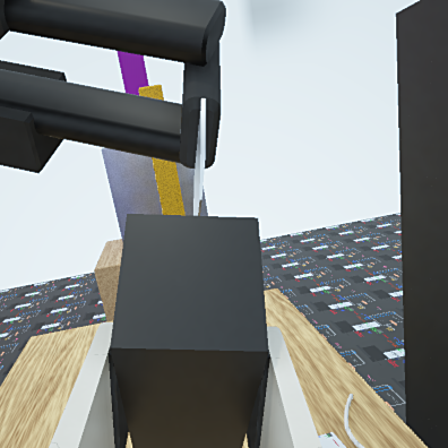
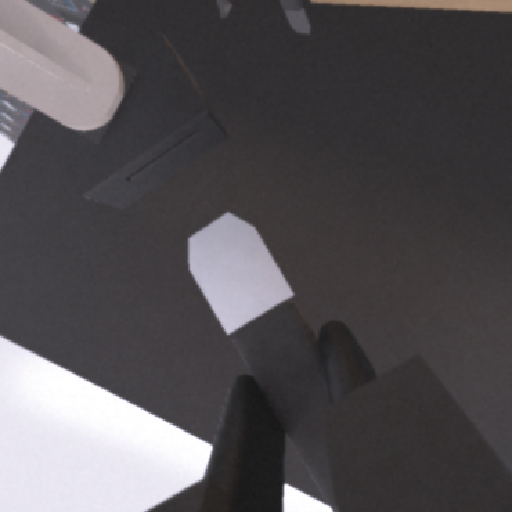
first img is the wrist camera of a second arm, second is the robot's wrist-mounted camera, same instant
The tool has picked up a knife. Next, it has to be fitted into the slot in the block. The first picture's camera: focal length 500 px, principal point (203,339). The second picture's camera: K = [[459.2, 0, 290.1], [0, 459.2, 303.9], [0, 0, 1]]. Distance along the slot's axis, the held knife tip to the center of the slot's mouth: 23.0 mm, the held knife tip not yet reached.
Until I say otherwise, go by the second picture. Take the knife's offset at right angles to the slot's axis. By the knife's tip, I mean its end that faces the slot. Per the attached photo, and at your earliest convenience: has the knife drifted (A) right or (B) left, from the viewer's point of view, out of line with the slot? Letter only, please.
A
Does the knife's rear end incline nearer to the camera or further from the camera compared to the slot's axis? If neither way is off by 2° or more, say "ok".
ok
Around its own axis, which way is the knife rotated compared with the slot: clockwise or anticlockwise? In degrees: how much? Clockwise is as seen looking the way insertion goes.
Anticlockwise, 3.0°
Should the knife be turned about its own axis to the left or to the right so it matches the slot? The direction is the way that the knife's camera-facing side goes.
Right
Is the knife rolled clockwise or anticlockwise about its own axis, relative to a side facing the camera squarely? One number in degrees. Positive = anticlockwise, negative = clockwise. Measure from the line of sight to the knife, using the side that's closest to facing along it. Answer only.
14.7
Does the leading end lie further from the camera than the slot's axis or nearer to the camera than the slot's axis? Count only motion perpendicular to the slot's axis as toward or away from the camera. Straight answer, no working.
Further
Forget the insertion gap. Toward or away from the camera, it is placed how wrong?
Too far away from the camera
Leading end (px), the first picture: (198,224)
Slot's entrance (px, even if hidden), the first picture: (170,302)
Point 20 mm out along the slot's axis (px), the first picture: (173,234)
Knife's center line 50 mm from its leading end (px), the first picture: (200,100)
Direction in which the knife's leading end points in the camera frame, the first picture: [0.00, 0.84, -0.54]
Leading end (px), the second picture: (208,225)
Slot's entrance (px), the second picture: (164,155)
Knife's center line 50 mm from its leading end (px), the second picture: (292,368)
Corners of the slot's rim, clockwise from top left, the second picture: (129,178), (197,131), (199,133), (132,179)
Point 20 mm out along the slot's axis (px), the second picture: (198,213)
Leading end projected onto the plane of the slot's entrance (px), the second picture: (170,162)
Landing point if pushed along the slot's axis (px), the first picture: (196,302)
